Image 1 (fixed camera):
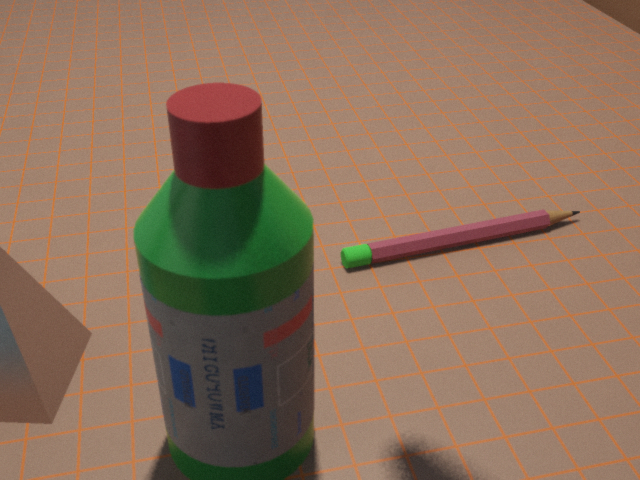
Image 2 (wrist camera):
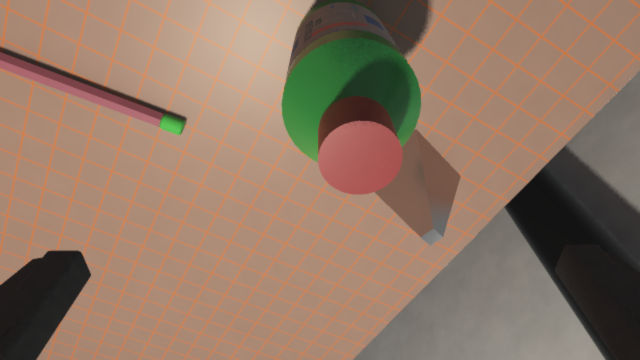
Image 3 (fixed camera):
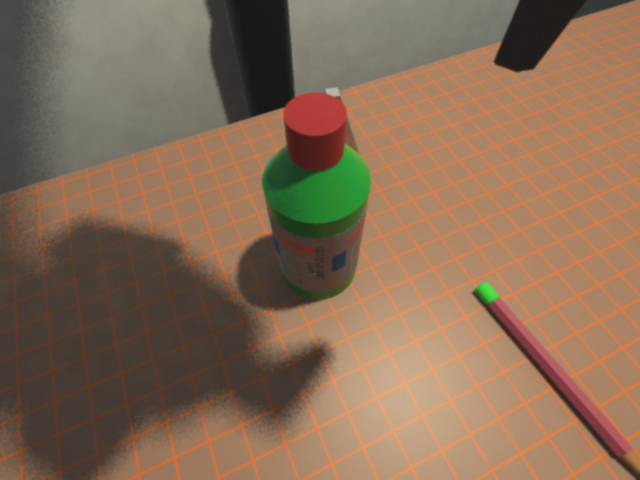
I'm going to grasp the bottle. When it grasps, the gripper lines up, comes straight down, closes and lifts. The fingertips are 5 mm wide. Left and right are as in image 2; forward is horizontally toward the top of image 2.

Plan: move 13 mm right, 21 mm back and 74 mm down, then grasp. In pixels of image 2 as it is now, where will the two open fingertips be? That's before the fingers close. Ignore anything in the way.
[227, 172] and [481, 169]

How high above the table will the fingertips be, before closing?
123 mm

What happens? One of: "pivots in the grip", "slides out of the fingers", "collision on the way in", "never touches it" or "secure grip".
slides out of the fingers

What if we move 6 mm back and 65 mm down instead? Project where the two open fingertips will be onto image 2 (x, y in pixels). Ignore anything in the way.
[180, 147] and [462, 144]

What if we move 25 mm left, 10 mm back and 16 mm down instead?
[35, 248] and [420, 244]
